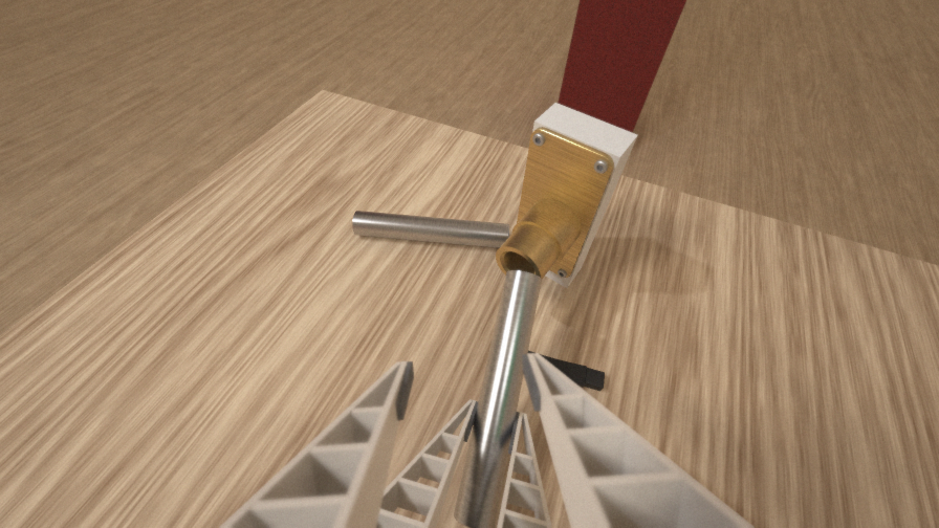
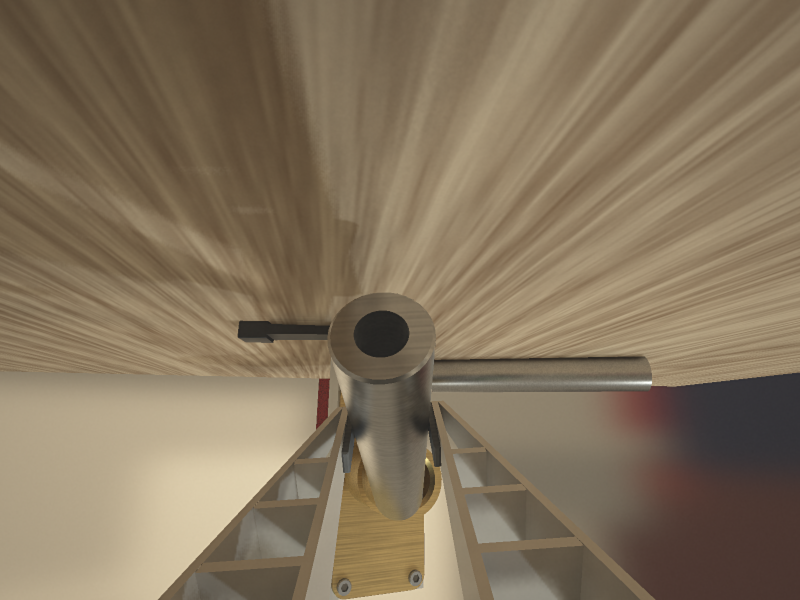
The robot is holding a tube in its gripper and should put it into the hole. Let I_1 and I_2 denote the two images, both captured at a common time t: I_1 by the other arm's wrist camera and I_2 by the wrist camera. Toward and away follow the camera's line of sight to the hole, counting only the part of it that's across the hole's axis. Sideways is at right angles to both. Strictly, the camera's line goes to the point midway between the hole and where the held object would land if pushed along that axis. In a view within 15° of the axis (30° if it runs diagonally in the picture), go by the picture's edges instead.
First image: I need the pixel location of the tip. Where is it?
[523, 276]
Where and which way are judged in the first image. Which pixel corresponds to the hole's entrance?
[517, 267]
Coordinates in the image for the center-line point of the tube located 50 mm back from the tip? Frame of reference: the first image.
[504, 370]
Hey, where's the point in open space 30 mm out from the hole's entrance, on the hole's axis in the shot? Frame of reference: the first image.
[486, 304]
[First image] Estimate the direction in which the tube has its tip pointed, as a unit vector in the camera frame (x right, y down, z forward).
[0.23, -0.94, 0.26]
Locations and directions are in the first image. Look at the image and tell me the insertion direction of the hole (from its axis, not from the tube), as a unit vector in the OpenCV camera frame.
[0.58, -0.64, 0.49]
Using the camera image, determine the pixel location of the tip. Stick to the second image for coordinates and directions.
[398, 494]
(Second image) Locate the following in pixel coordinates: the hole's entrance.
[409, 480]
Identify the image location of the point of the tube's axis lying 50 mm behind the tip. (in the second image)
[394, 454]
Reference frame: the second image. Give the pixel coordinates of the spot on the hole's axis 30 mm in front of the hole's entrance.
[441, 490]
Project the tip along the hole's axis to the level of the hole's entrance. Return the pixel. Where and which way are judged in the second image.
[393, 491]
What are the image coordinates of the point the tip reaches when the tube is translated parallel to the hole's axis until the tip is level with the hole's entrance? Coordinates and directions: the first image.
[529, 269]
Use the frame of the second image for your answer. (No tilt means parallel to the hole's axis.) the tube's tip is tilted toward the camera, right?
no
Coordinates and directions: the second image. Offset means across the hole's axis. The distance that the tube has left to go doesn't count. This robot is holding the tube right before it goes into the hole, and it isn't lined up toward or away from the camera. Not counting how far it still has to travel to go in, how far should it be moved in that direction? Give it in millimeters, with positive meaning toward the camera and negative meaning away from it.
-5.5 mm
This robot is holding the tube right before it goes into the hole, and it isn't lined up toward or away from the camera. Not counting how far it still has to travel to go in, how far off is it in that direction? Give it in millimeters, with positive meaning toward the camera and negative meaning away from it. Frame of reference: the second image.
+5.5 mm
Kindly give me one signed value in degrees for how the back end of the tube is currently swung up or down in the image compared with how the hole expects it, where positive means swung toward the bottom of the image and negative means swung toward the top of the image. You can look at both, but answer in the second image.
-12°
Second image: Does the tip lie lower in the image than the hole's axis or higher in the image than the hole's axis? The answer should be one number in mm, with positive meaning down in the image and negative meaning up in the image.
6.3
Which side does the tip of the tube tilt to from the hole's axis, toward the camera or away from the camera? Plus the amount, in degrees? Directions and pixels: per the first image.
toward, 16°
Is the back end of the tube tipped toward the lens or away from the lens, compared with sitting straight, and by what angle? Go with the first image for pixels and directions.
Away from the lens, 16°
